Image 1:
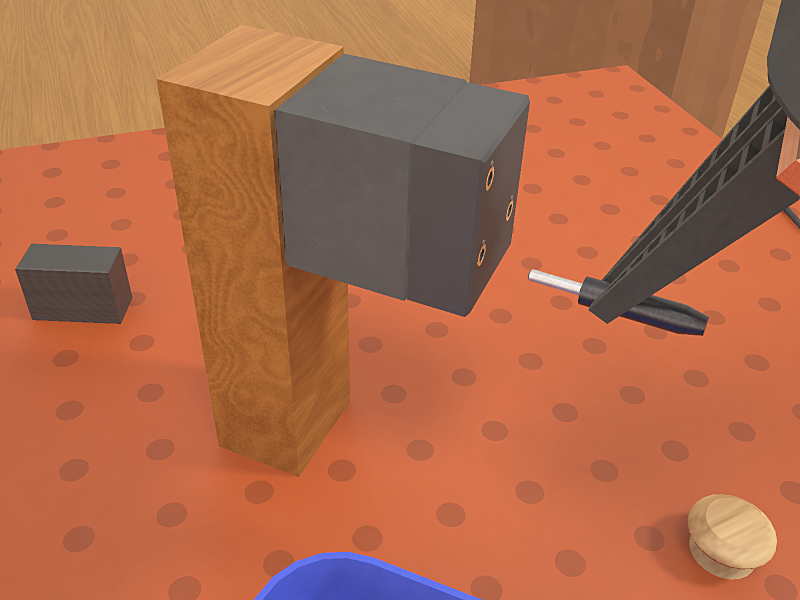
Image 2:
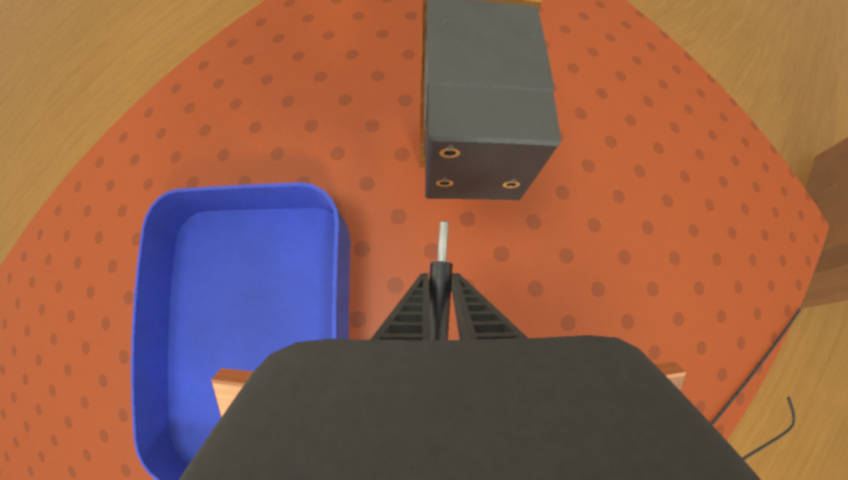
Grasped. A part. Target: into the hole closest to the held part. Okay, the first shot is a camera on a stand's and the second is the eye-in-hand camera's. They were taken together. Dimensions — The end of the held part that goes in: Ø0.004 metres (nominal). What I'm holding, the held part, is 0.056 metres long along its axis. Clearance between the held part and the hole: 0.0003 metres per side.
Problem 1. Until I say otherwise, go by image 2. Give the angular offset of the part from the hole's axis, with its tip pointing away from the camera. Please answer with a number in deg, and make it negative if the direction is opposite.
3

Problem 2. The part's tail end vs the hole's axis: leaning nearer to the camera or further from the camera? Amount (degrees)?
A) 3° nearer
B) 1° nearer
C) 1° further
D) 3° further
A

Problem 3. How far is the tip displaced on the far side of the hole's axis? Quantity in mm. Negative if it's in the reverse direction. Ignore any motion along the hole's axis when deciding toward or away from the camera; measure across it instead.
2.2

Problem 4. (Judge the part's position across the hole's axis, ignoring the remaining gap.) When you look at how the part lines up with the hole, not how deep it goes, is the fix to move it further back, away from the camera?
No

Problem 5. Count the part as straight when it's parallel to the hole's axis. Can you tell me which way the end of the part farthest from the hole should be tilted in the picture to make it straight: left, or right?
Right

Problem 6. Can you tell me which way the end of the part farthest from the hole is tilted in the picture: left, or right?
Left
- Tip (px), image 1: x=529, y=274
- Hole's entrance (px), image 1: x=481, y=255
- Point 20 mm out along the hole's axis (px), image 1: x=540, y=271
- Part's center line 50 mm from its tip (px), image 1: x=685, y=320
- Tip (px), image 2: x=444, y=222
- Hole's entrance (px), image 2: x=444, y=183
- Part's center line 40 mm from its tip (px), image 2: x=437, y=317
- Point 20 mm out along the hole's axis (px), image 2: x=445, y=228
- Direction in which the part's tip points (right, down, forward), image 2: [0.08, -0.96, 0.28]
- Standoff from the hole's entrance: 16.6 mm
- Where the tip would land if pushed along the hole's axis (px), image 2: x=443, y=185
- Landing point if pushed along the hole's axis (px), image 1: x=480, y=260
